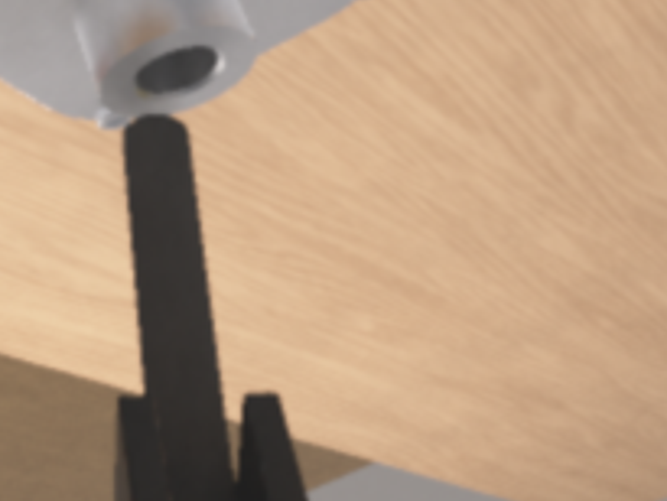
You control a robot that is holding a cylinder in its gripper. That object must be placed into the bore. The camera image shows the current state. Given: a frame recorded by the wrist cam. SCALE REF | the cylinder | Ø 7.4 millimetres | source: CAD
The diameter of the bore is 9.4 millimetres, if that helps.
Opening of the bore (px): (178, 73)
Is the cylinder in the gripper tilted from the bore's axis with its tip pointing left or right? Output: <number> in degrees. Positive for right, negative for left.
11
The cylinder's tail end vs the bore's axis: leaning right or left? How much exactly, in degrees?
Left, 11 degrees
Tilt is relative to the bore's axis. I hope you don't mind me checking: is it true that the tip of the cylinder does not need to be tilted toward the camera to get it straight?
No
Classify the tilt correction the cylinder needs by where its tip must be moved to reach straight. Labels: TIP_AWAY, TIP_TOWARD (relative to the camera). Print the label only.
TIP_TOWARD
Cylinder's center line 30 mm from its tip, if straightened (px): (252, 409)
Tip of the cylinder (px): (154, 130)
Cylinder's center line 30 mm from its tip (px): (183, 396)
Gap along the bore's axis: 2.4 mm
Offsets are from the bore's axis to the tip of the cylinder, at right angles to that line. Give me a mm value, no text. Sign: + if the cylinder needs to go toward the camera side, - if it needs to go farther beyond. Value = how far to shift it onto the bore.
5.9
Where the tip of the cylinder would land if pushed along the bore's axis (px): (147, 111)
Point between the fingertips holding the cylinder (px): (191, 484)
